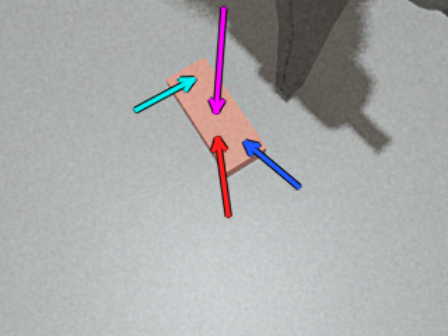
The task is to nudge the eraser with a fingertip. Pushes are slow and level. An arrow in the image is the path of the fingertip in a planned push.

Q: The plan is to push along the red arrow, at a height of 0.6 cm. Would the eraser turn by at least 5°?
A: No.
